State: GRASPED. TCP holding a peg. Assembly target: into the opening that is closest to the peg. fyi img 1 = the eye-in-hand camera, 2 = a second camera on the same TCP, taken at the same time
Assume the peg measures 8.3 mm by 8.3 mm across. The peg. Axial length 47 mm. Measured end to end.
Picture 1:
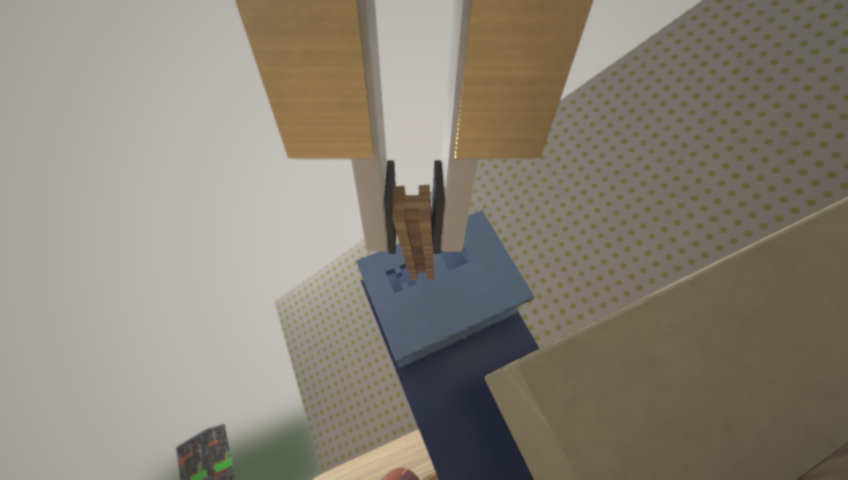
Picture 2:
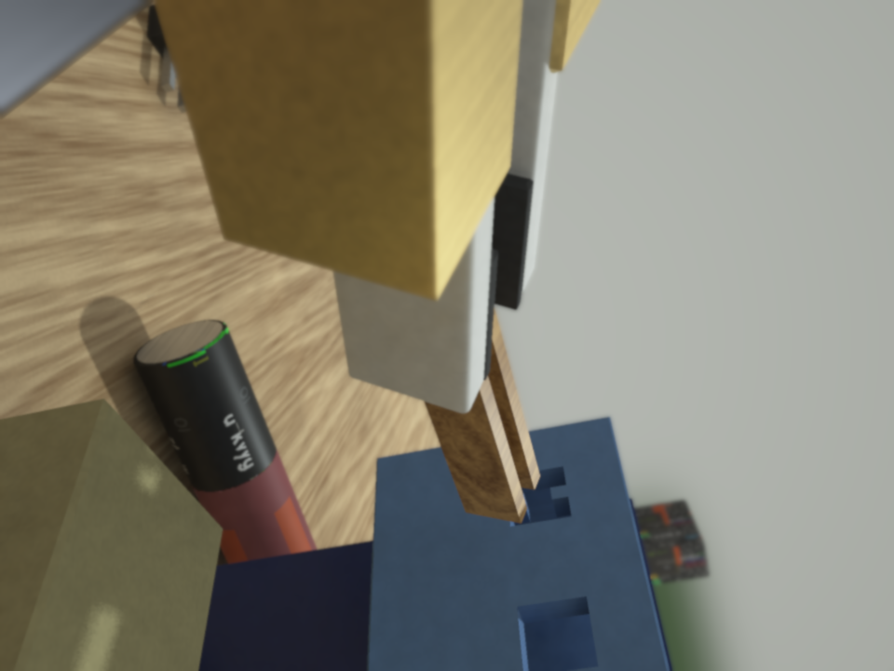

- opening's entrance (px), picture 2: (537, 495)
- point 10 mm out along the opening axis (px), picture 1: (400, 268)
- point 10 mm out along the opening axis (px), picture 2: (526, 457)
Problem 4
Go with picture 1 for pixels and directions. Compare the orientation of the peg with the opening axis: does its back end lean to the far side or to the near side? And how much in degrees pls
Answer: near side, 2°
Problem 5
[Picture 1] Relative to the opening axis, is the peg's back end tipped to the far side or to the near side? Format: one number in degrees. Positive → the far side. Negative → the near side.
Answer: -2
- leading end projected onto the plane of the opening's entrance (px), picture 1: (421, 279)
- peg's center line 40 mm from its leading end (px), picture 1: (413, 215)
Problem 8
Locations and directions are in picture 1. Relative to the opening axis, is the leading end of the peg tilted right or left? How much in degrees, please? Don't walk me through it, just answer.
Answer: right, 4°
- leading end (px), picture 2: (503, 494)
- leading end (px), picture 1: (422, 268)
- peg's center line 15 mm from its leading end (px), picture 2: (479, 420)
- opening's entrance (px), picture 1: (401, 277)
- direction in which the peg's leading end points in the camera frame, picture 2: [0.25, 0.75, 0.61]
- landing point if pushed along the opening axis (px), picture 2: (518, 538)
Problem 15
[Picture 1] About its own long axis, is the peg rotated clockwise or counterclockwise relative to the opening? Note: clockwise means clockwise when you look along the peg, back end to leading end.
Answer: clockwise
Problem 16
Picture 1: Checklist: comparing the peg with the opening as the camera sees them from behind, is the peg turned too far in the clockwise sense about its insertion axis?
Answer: Yes
